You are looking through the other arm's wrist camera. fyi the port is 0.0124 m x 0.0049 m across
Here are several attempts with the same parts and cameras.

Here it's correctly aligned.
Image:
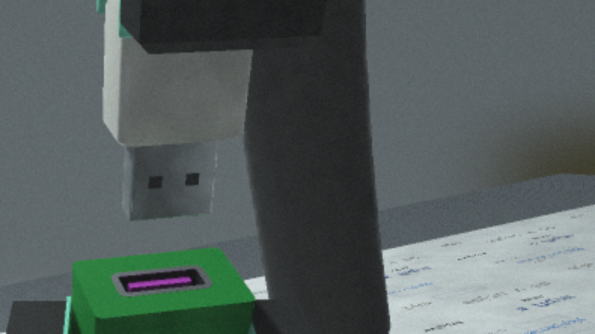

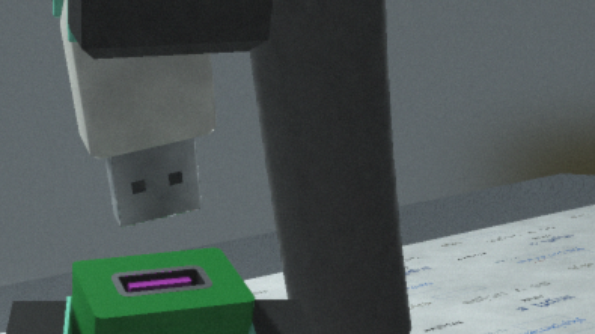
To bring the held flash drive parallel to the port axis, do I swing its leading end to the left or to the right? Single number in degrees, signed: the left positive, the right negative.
9.8

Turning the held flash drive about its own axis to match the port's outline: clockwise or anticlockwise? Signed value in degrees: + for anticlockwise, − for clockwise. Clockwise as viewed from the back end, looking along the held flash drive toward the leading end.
2.1

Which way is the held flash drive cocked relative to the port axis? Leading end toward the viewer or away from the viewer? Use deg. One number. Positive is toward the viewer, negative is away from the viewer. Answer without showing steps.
-2.9

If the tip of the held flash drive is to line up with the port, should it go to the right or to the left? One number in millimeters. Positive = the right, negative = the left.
1.2

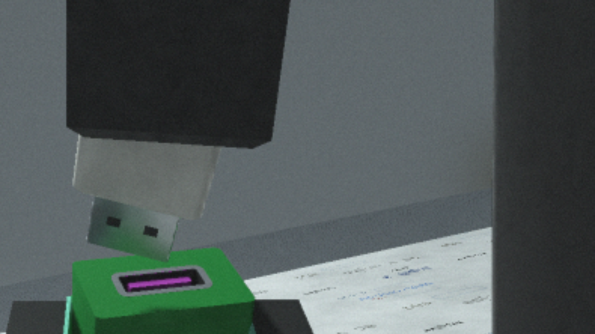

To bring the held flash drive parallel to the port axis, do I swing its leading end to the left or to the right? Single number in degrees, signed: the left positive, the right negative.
-6.6

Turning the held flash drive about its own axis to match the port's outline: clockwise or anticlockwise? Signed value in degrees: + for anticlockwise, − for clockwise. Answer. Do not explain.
25.5

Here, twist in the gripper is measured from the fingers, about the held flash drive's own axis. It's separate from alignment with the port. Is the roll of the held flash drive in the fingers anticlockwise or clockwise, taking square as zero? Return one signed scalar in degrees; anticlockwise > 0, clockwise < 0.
-4.1

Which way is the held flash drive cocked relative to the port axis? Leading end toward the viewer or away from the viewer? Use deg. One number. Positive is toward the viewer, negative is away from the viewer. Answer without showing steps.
-20.4

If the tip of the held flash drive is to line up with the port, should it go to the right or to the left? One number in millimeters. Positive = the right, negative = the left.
5.0

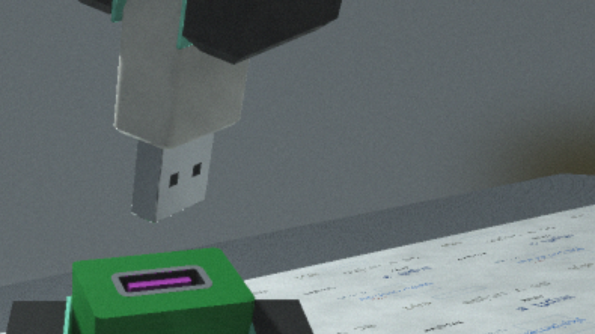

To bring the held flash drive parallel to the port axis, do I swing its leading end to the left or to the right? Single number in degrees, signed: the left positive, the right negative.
-2.6

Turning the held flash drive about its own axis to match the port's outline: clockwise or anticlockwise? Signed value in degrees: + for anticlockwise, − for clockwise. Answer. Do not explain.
-34.6

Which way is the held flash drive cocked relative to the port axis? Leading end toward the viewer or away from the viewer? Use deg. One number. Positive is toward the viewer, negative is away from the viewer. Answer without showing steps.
0.8

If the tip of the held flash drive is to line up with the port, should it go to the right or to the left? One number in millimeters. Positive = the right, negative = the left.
-0.2

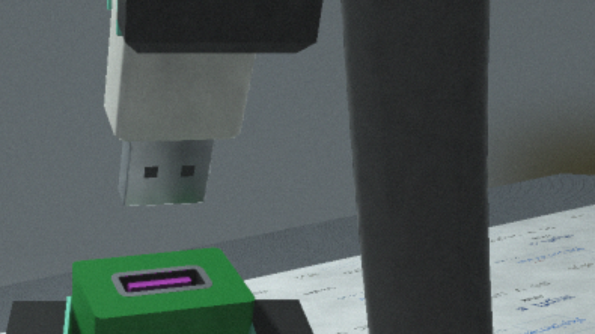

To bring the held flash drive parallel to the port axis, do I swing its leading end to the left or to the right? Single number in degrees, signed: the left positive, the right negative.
-3.5

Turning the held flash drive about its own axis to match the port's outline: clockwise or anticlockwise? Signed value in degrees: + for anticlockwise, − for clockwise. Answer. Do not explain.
3.2

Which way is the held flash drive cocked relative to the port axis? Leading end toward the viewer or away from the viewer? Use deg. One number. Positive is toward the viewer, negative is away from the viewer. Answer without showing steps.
-8.6

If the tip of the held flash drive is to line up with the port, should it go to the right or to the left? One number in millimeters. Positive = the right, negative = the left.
0.9

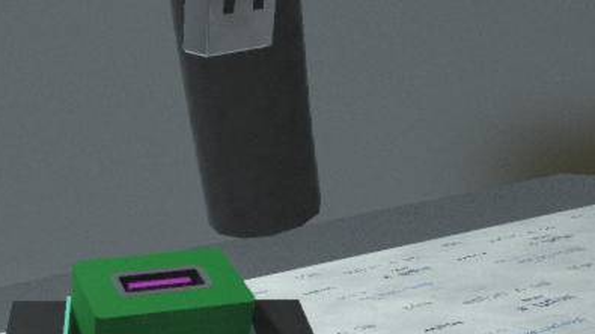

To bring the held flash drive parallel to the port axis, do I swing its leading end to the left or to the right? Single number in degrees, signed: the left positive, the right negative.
2.1

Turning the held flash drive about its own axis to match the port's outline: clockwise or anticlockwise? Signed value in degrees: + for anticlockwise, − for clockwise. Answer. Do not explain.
-24.5

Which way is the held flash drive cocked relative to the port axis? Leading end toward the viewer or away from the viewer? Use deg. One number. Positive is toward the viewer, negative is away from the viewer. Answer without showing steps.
5.8

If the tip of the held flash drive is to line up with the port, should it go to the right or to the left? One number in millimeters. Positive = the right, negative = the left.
-6.4

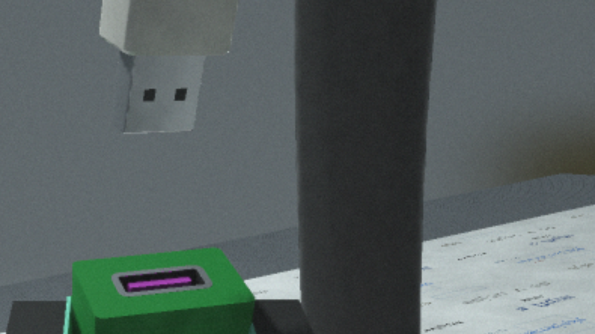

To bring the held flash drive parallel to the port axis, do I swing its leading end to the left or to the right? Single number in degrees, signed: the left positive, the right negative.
-5.0

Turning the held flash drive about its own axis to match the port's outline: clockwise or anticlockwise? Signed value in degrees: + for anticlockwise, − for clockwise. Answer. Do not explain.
-11.9

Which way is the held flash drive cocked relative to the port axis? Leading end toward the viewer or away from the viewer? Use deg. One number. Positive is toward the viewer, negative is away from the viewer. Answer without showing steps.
3.3

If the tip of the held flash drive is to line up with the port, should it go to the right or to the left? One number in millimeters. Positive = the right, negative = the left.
2.8
